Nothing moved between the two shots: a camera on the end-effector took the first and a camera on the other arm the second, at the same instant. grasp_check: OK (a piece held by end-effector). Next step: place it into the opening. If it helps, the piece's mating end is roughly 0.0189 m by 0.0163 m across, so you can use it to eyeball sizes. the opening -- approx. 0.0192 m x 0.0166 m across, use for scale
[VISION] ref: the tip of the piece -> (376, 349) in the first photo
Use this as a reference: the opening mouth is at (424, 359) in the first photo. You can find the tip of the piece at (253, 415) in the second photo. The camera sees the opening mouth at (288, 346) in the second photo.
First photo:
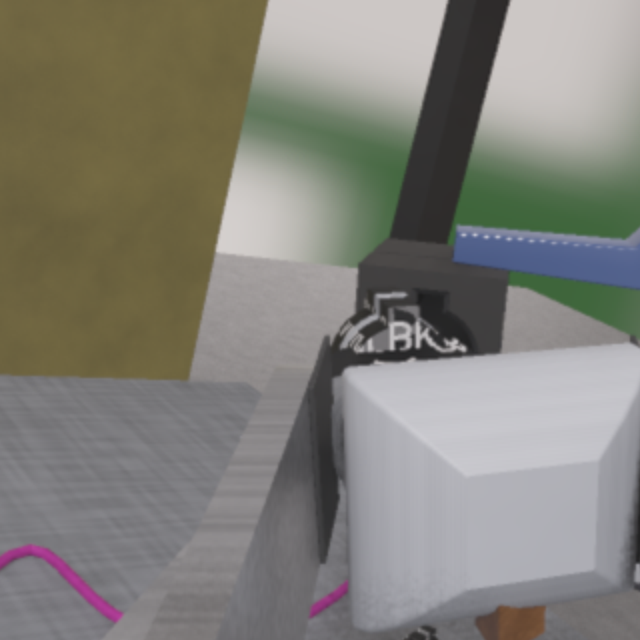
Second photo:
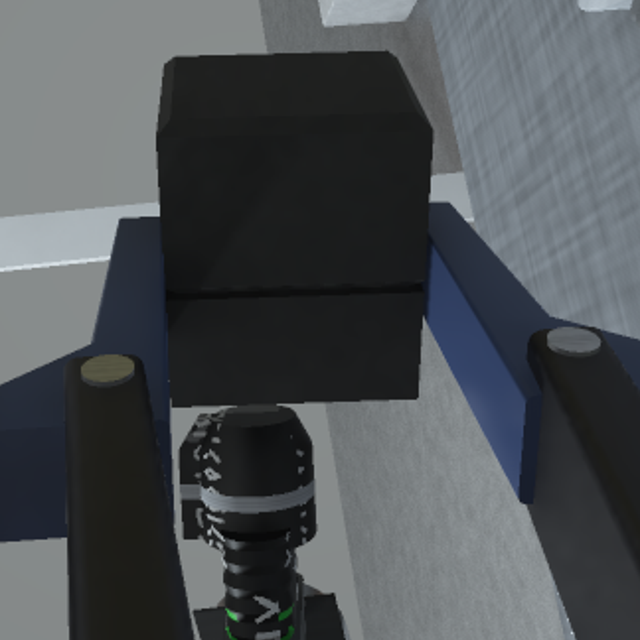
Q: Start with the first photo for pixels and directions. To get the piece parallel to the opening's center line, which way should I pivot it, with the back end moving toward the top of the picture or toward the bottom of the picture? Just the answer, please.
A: Up
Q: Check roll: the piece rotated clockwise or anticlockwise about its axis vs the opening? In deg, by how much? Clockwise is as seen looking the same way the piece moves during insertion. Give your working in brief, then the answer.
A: Across its leading end, its midline runs from (338, 352) to (413, 346)
Matched to the opening, that would run from (338, 348) to (413, 349)
So it's rolled about 6° anticlockwise
=> Anticlockwise, 6°
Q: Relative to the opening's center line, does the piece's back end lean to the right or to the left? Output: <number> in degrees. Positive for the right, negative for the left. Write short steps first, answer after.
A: Leading end at (376, 349)
50 mm back along its center line: (480, 466)
If it were straight, that would be at (311, 447)
The difference has a component of 164.3 px to the right
At about 8.95 px/mm, that's 164.3 / 8.95 = 18.4 mm
Its back end leans asin(18.4 / 50) = 22° that way, so its leading end points to the left
=> 22
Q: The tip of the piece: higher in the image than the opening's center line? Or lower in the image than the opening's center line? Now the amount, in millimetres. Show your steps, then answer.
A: Leading end at (376, 349), opening at (424, 359)
Gap along the axis ≈ 15.5 mm
Pushed straight in, it lands at (389, 329)
Its miss has a component of 29.7 px toward the top of the picture
Scale that way ≈ 5.85 px/mm
Offset = 29.7 / 5.85 = 5.1 mm
=> Higher, 5.1 mm
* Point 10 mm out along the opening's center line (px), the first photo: (418, 373)
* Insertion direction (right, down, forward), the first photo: [0.05, -0.22, 0.97]
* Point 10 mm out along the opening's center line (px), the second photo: (288, 409)
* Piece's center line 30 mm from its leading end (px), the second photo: (264, 621)
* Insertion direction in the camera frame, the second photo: [-0.02, -0.91, -0.42]
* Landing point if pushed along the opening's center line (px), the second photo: (251, 322)
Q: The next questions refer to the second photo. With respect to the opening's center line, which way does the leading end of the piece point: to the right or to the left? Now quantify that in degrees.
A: Left, 2°
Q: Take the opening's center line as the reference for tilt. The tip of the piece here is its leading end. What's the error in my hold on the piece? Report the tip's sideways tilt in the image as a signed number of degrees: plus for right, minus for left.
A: -2°
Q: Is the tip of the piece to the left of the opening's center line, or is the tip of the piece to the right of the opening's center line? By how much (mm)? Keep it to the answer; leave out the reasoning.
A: Left, 4.8 mm
